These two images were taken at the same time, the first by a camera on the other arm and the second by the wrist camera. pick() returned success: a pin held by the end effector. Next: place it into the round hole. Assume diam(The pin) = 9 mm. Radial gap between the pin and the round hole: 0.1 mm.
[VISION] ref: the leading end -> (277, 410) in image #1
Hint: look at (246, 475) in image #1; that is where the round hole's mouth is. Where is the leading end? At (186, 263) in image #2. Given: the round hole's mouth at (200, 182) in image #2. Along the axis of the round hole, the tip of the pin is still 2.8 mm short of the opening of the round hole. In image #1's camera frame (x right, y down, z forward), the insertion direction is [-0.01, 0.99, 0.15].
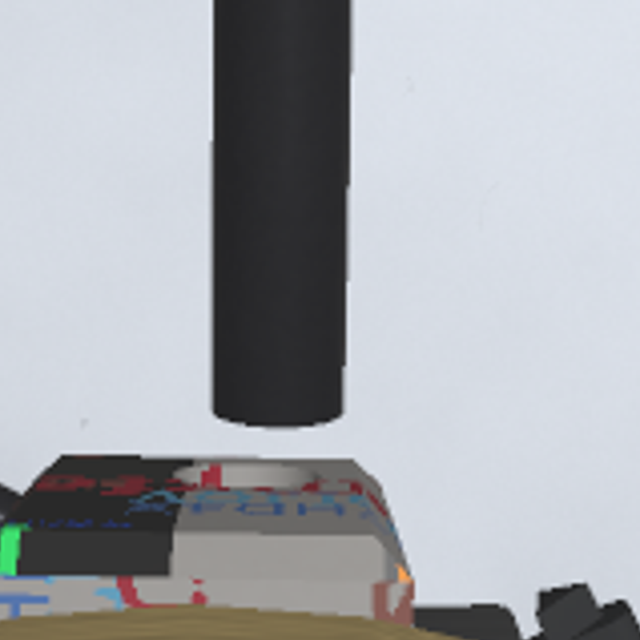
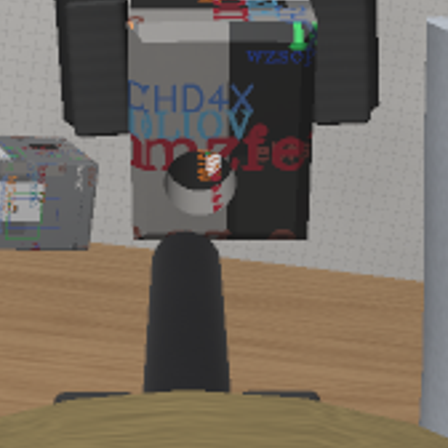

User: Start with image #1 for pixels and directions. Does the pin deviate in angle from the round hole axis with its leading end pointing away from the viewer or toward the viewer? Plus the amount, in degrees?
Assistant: away, 8°
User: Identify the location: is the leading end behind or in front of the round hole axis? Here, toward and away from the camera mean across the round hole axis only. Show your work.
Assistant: Image #1: leading end at (277, 410), round hole at (246, 475)
Image #2: leading end at (186, 263), round hole at (200, 182)
Let g be the gap along the axis, d the offset away from image #1's camera, and s the offset to the right in image #1
s ≈ 1.9 mm
In image #1 it looks 4.4 mm out along the axis: 0.99 g + 0.16 d = 4.4
In image #2 it looks 10.4 mm out along the axis: 0.42 g + 0.91 d - 0.02 s = 10.4
Solving: g = 2.8 mm, d = 10.2 mm
Final answer: behind
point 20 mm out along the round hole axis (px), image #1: (251, 150)
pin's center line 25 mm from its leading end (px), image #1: (282, 36)
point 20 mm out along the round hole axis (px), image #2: (202, 257)
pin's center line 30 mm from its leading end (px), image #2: (186, 363)
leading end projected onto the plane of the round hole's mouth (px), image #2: (185, 253)
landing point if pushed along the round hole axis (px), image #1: (276, 451)
